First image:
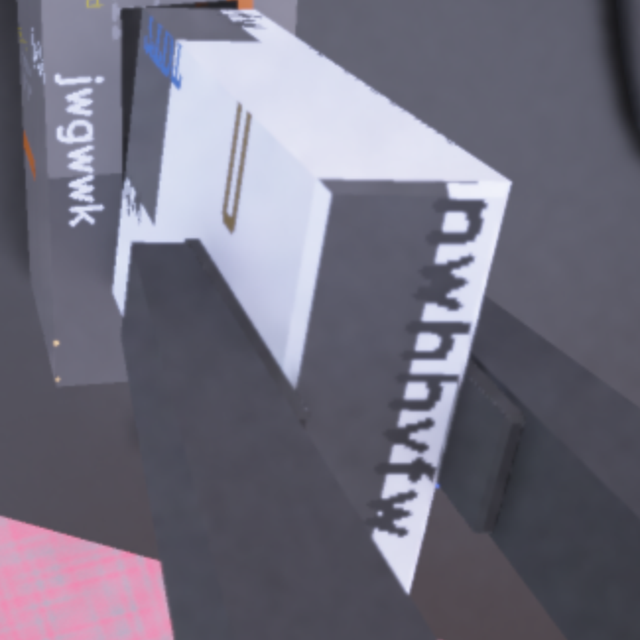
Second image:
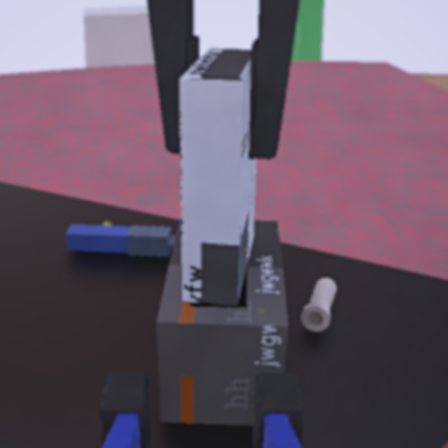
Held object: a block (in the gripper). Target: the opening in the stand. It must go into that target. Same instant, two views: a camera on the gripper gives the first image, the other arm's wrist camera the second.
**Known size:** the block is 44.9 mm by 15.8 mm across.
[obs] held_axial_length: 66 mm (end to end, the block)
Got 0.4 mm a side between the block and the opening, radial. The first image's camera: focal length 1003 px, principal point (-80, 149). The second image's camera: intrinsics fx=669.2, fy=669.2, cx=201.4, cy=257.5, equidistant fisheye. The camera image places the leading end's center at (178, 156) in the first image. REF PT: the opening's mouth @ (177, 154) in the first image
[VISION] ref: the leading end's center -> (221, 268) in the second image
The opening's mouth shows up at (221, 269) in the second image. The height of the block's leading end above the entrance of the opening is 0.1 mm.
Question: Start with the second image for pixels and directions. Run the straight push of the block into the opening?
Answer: No. Roll the block 6° anticlockwise, as seen from its back end. Then slide it straight in.
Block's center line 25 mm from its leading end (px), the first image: (229, 226)
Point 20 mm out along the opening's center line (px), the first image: (216, 209)
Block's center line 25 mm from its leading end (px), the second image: (222, 194)
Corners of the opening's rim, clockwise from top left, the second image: (199, 237), (247, 238), (247, 308), (189, 306)
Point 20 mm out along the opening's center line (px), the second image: (222, 211)
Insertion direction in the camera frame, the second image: [0.00, 0.89, 0.46]
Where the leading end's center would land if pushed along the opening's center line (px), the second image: (220, 269)
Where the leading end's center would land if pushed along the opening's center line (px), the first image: (178, 155)
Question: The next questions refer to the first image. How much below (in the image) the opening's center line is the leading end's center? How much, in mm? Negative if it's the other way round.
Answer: 0.1
